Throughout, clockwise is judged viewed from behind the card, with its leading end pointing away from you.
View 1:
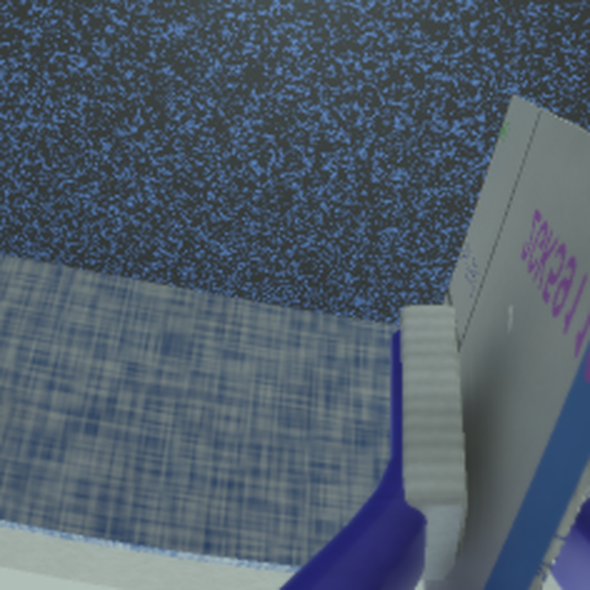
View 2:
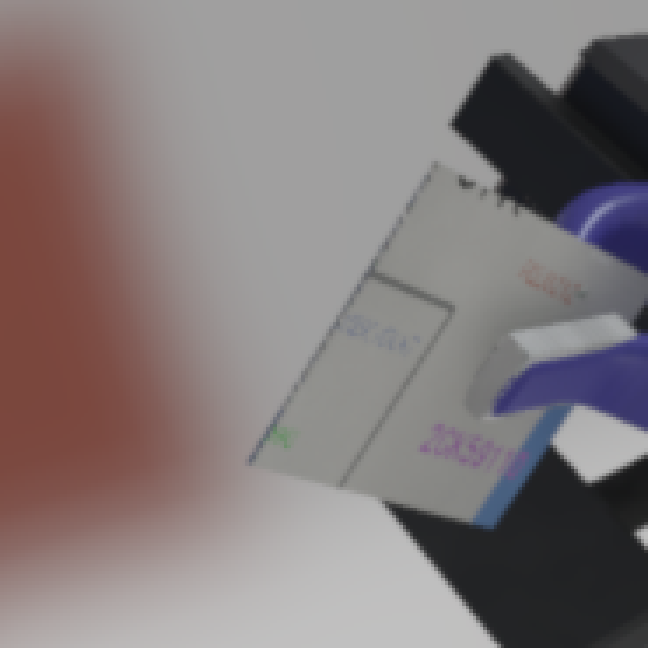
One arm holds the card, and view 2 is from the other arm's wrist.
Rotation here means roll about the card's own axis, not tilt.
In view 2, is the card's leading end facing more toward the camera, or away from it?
toward

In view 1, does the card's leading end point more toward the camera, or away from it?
away

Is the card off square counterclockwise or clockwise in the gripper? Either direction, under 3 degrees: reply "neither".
clockwise
